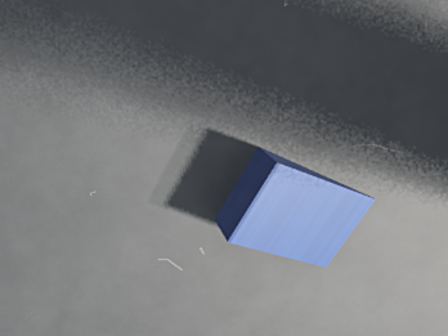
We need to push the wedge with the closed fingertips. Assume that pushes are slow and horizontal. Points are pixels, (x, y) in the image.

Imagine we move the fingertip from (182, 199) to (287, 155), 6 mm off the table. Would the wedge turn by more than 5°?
Yes
